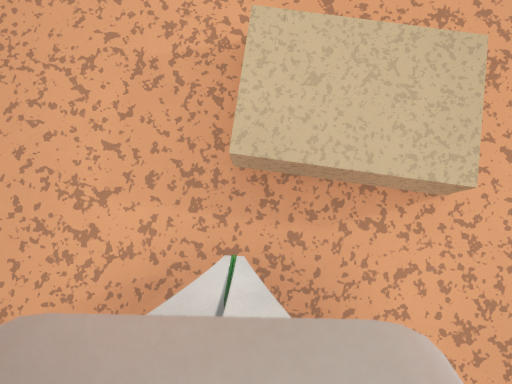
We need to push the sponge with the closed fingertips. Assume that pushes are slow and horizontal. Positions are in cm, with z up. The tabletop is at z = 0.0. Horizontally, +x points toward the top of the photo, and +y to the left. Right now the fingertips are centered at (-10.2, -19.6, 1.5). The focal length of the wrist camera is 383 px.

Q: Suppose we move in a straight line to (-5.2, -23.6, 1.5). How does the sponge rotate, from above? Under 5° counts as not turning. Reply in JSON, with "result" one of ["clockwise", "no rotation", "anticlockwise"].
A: {"result": "no rotation"}

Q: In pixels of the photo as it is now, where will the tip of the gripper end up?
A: (329, 139)

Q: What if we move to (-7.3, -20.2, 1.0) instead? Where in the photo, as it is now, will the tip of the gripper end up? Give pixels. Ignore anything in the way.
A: (250, 190)
